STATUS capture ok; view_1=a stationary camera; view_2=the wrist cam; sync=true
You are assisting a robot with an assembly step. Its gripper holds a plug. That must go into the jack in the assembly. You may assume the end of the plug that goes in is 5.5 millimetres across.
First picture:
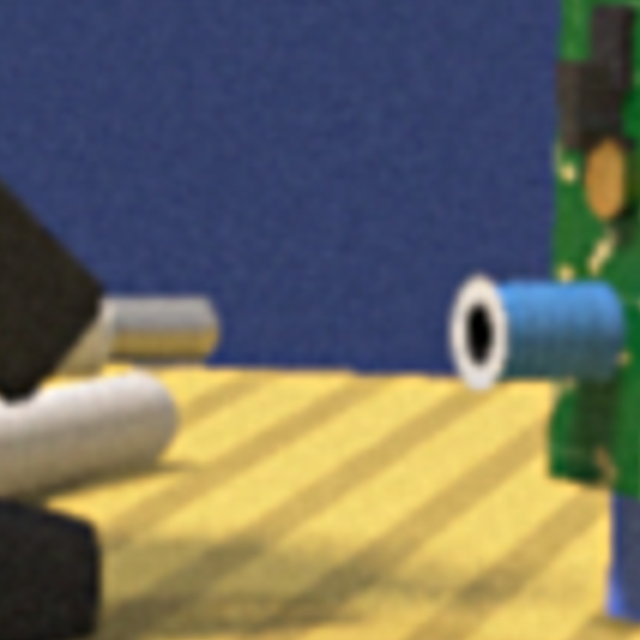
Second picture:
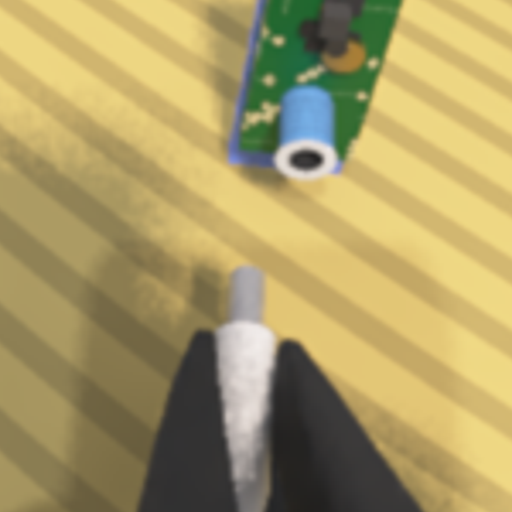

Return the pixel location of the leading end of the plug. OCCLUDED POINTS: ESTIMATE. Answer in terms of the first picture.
(207, 328)

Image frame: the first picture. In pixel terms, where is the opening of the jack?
(479, 334)

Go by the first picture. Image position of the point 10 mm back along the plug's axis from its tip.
(102, 330)

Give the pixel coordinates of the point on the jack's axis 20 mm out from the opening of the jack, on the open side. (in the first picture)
(271, 337)

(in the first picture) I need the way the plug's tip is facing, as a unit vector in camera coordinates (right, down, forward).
[0.88, 0.01, 0.48]

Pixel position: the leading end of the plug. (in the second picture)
(247, 272)

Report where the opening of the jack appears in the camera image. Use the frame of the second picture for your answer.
(306, 160)

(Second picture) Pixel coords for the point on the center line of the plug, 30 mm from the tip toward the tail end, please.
(236, 463)

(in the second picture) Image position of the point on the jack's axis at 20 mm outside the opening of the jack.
(305, 266)

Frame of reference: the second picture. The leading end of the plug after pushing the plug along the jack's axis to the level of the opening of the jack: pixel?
(253, 154)

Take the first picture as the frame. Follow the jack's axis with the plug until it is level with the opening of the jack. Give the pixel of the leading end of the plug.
(436, 325)

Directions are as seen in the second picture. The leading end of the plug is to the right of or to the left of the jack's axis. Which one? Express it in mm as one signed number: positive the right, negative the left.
-8.2

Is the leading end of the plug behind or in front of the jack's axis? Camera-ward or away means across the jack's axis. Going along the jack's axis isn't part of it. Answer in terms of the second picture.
in front

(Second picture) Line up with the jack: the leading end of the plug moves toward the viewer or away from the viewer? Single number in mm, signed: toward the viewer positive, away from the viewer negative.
-1.2

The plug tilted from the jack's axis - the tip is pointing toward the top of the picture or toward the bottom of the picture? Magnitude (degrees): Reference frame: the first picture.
0°
